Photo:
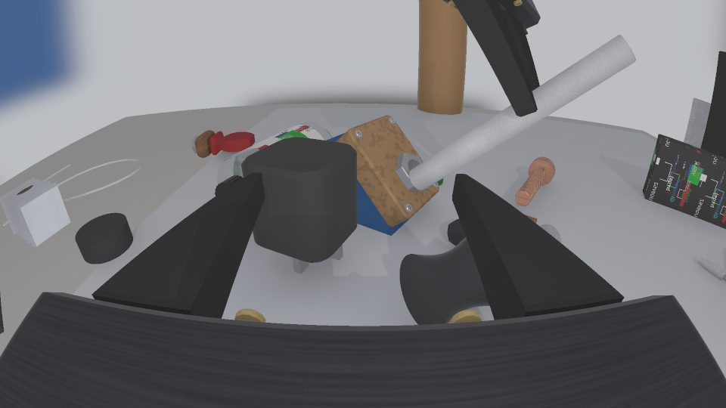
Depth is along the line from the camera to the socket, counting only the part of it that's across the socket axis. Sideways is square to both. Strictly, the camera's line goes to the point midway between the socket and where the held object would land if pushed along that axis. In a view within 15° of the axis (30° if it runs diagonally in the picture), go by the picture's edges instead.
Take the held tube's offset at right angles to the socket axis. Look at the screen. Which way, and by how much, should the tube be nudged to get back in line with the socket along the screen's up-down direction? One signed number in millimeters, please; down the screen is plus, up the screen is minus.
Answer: -5 mm
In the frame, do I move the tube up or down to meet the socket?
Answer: up
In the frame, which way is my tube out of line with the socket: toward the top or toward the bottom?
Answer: bottom
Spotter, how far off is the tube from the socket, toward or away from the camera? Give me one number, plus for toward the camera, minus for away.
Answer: +6 mm
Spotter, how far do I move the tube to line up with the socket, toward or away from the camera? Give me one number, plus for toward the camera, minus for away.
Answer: -6 mm
